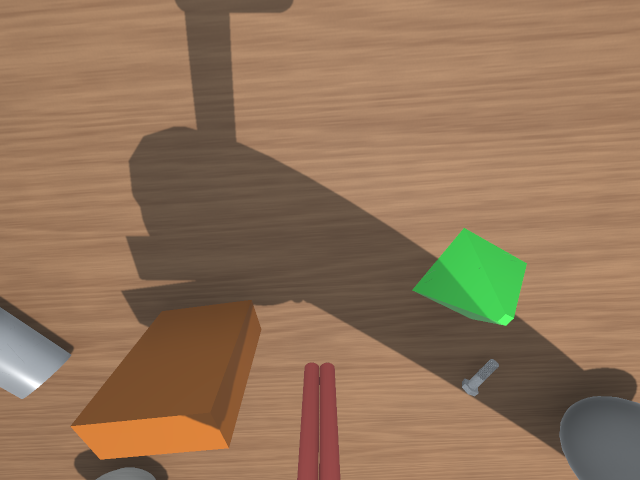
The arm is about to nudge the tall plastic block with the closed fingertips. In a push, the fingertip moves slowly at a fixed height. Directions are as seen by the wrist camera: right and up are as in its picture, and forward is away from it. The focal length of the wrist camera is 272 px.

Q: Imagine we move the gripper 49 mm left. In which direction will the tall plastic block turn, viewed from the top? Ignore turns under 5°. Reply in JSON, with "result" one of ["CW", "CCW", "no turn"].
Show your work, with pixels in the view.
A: The push goes from (319, 371) to (211, 371).
In the view, it goes mostly left.
The center of mass is at (188, 366). Projected to the push's height, it's at (178, 386).
The push's line passes above the center of mass.
Pushing left, above the center of mass, turns it counterclockwise.
Answer: {"result": "CCW"}
